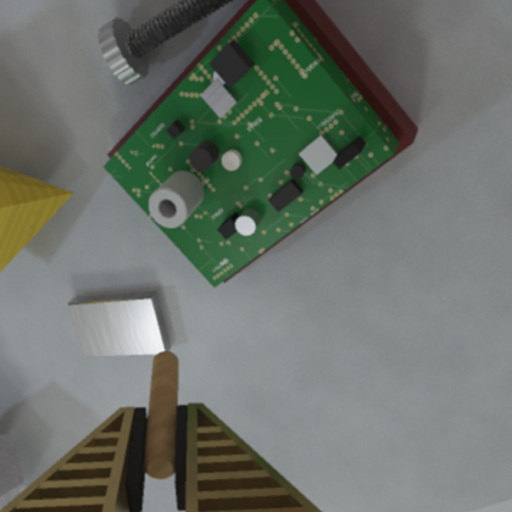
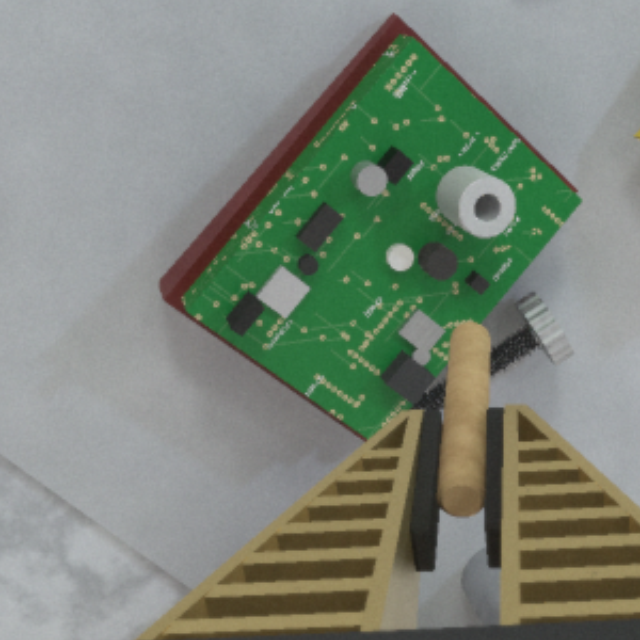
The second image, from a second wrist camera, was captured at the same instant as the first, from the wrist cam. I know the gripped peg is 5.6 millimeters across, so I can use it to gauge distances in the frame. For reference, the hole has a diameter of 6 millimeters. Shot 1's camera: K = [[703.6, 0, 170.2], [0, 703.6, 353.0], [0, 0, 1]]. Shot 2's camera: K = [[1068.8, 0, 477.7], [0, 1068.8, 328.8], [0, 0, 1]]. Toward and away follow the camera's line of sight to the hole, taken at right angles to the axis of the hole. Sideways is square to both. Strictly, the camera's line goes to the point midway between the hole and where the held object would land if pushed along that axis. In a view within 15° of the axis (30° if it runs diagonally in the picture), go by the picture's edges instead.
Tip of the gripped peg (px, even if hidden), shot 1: [165, 360]
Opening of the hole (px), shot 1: [167, 208]
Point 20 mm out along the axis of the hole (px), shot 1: [140, 236]
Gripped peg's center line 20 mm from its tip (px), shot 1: [163, 410]
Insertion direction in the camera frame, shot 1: [0.38, -0.55, 0.74]
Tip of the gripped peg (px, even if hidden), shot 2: [470, 337]
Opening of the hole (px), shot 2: [487, 208]
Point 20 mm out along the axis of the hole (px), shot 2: [524, 228]
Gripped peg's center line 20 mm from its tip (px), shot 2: [466, 412]
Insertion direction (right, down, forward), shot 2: [-0.35, -0.30, 0.89]
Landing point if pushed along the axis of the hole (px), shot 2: [347, 226]
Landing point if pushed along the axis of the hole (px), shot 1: [263, 221]

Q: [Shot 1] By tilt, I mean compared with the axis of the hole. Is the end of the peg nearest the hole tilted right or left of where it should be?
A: left

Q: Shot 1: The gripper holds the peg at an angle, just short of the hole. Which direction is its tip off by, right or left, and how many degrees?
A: Left, 12.2 degrees

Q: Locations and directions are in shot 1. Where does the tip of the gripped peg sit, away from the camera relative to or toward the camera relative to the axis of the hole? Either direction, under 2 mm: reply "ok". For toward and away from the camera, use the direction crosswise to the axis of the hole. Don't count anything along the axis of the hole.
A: Toward

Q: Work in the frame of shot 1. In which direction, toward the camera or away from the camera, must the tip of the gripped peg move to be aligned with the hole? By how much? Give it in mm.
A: 18 mm away

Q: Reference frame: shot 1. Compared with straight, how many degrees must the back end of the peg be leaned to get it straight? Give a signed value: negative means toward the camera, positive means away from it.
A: +19.9°

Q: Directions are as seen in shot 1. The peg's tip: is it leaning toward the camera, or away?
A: away

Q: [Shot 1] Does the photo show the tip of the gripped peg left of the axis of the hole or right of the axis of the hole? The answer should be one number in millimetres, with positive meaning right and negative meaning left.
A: 24

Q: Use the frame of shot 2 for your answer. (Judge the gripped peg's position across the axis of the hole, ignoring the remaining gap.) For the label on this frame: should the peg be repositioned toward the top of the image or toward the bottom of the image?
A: Top

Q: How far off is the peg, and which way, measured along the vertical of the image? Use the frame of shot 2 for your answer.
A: 1 mm toward the bottom
